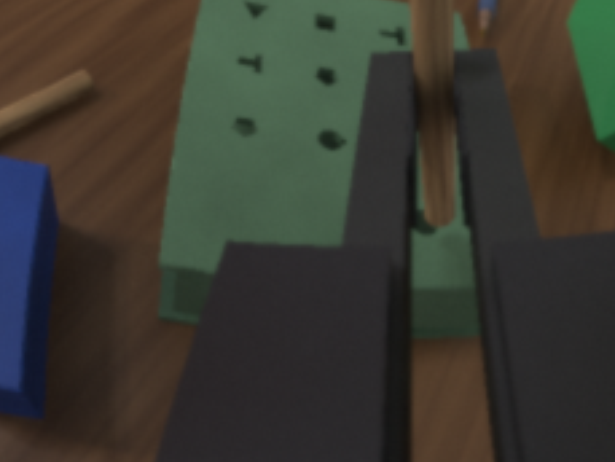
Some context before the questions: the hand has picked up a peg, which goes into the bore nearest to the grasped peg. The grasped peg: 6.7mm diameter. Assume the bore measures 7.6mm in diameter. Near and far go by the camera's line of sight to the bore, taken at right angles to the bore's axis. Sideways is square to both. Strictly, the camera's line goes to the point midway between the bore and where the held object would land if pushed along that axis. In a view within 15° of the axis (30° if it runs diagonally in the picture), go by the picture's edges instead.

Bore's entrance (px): [423, 221]
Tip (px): [439, 214]
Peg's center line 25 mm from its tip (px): [437, 148]
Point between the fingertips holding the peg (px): [434, 84]
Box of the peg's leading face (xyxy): [424, 201, 455, 227]
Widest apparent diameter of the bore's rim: 31 px
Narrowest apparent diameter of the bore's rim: 24 px
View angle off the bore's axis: 38°
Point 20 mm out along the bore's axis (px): [454, 175]
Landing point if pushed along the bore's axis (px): [423, 237]
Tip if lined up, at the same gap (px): [440, 197]
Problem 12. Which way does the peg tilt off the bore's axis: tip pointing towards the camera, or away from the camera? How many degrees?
13° away
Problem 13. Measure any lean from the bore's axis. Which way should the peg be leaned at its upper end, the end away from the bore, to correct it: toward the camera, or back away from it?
Back away from it
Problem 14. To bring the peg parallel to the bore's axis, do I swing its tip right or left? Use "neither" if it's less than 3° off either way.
Left
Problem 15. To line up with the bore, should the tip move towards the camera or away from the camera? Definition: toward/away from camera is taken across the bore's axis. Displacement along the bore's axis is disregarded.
Away
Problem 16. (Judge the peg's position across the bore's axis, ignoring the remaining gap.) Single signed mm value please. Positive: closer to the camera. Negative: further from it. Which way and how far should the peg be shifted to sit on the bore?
-4.1
